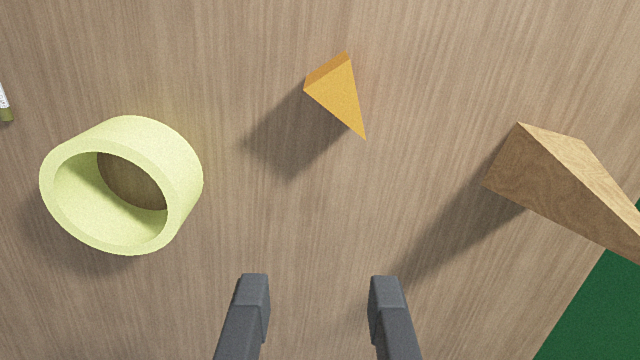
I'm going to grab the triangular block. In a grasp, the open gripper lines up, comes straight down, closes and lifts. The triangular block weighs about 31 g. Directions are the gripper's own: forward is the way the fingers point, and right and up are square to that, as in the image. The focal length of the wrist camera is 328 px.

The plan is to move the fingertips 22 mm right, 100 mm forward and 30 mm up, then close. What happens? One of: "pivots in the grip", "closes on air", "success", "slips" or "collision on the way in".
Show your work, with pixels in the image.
Open fingertips: (326, 131) and (388, 132)
Their height above the table: 48 mm
Way in: clear.
Between the pads: nothing. They close 4 mm short of it.
Answer: closes on air

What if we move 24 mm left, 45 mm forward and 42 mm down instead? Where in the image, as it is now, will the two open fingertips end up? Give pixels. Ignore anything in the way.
(244, 284) and (311, 285)

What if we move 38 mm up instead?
(262, 208) and (377, 210)

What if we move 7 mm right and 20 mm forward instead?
(293, 258) and (379, 259)

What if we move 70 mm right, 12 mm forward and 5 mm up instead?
(443, 264) and (536, 265)
